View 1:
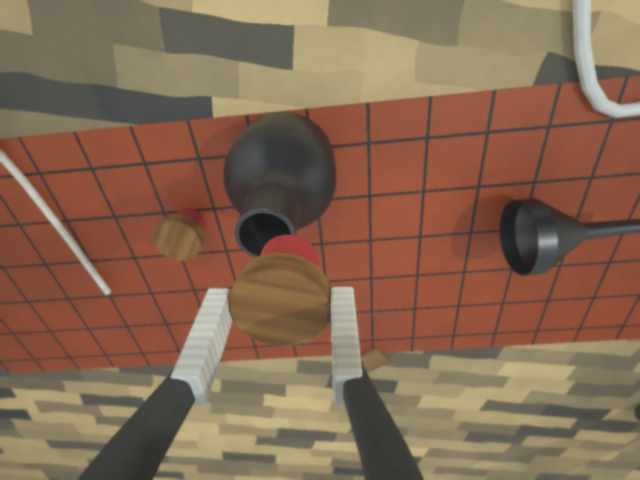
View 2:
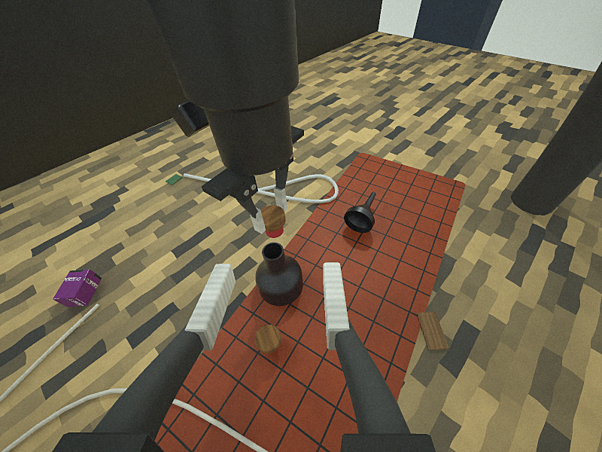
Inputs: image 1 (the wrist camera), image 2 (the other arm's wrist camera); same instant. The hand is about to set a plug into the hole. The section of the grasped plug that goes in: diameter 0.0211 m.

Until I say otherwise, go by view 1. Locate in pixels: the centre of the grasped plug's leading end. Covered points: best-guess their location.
[289, 259]
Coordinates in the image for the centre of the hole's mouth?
[265, 236]
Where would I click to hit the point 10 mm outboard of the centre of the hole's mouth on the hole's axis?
[261, 249]
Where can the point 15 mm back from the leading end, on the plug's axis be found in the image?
[284, 287]
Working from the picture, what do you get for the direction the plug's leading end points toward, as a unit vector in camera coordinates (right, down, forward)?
[0.04, -0.53, 0.85]
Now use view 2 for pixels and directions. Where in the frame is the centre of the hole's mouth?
[272, 250]
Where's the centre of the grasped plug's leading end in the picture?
[274, 230]
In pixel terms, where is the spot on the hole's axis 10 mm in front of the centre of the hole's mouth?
[271, 245]
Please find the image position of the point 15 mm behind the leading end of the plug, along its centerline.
[272, 222]
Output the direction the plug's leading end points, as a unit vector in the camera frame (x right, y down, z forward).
[0.06, 0.62, 0.78]
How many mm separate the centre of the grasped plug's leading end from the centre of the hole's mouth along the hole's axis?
22 mm
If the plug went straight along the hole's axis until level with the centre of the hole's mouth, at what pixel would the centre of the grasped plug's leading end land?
[277, 242]
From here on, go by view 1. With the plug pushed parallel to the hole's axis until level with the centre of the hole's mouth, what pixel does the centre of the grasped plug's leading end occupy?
[294, 227]
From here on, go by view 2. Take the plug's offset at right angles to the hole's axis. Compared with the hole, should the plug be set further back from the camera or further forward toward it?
Further forward
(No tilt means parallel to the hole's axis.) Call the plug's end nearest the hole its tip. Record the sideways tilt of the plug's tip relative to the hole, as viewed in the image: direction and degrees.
Right, 2°
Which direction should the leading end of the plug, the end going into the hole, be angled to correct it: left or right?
left
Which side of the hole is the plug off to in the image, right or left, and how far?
Right, 7 mm
